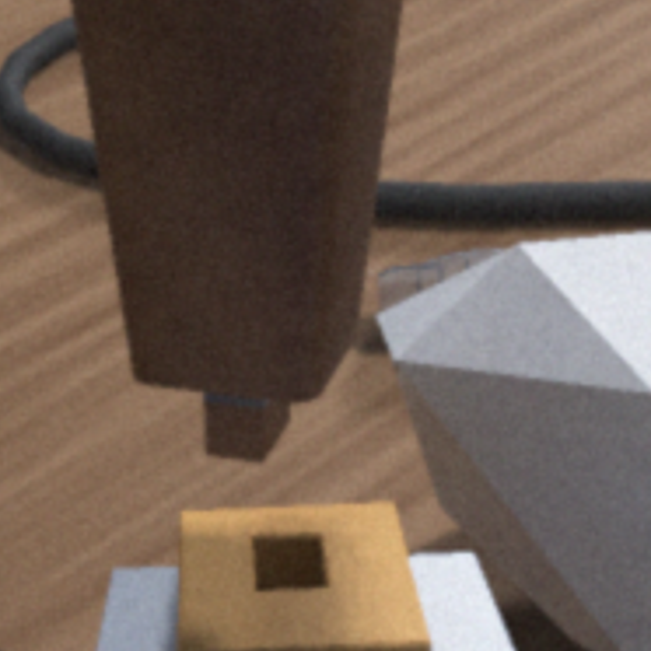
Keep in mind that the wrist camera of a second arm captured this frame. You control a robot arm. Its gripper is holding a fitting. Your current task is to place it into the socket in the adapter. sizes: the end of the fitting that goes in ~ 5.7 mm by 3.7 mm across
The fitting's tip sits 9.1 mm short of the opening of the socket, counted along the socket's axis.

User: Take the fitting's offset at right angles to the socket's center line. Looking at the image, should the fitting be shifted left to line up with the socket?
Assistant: No
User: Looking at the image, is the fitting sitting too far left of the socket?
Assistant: Yes
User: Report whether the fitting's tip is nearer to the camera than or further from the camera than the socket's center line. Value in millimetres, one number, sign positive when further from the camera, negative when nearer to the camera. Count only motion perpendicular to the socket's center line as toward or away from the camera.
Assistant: -0.6
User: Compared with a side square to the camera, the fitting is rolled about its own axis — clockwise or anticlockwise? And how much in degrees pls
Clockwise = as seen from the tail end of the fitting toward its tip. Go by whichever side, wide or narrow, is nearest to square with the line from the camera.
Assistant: 18° clockwise
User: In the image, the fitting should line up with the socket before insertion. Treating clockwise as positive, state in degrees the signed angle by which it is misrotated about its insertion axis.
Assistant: +19°
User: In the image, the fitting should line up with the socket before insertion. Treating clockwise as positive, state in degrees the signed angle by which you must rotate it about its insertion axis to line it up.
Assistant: -19°
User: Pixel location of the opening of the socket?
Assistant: [288, 560]
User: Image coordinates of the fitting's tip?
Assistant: [248, 439]
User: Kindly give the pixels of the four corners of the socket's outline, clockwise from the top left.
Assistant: [252, 536], [319, 533], [327, 586], [256, 589]
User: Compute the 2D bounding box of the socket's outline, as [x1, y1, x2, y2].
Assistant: [252, 533, 327, 589]
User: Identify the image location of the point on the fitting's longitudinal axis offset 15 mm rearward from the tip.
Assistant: [247, 201]
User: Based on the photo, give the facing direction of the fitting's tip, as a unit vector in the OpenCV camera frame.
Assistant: [0.01, 0.89, 0.46]
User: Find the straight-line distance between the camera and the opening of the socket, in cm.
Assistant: 8.6 cm
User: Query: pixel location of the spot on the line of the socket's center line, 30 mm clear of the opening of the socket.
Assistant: [278, 91]
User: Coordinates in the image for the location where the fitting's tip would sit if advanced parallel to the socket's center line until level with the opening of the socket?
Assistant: [253, 566]
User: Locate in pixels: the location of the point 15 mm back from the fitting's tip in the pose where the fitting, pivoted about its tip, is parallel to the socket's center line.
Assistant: [240, 201]
